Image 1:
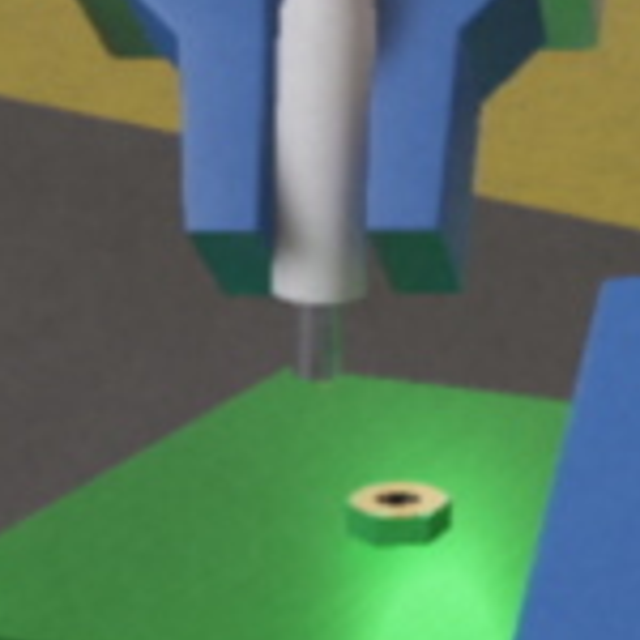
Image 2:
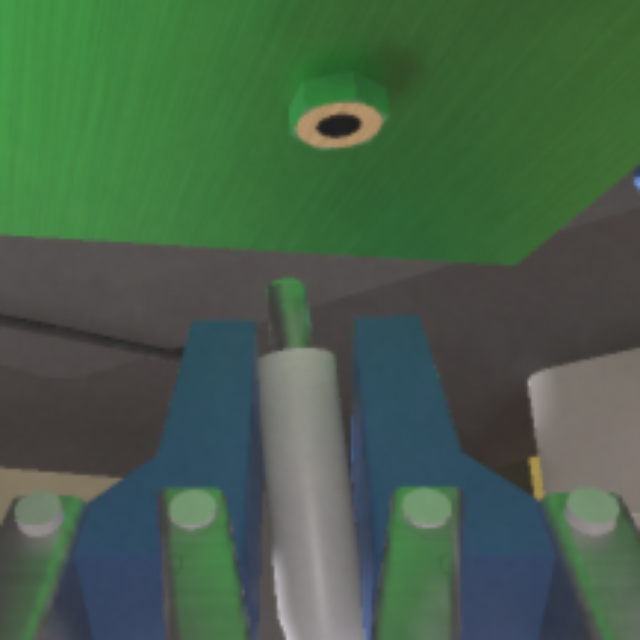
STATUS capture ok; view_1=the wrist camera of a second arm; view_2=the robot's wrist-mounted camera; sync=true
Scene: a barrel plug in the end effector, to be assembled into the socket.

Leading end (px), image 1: (315, 382)
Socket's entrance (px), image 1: (398, 499)
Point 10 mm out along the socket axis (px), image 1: (397, 420)
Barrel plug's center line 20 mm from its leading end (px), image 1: (321, 214)
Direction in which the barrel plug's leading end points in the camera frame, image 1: [-0.07, 0.96, 0.27]
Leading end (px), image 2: (284, 284)
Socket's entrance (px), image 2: (339, 125)
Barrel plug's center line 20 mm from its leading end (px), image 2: (301, 428)
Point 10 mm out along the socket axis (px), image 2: (344, 194)
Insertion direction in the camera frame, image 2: [-0.03, -0.94, 0.33]
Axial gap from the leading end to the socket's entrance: 17.6 mm
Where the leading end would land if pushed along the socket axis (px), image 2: (277, 168)
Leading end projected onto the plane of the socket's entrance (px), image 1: (317, 525)
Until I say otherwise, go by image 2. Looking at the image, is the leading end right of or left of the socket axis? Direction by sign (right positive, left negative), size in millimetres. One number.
-8.6
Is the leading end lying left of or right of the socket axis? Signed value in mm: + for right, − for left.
-8.6
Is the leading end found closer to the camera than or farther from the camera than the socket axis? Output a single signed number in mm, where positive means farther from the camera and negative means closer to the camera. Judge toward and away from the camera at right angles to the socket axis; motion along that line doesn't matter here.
9.7
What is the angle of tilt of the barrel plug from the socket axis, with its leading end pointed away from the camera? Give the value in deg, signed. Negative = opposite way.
0
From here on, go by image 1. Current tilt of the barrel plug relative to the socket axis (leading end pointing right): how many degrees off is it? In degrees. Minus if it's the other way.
-3
